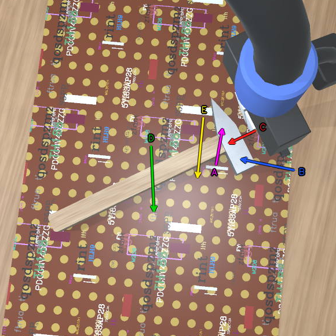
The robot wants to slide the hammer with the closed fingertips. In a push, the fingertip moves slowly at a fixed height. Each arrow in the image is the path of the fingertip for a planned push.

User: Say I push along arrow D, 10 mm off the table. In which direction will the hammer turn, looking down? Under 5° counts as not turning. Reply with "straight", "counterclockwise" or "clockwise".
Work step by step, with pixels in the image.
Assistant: The push goes from (151, 146) to (153, 210).
In the image, it goes mostly down.
The center of mass is at (219, 147).
The push's line passes left of the center of mass.
Pushing down, left of the center of mass, turns it counterclockwise.
Answer: counterclockwise
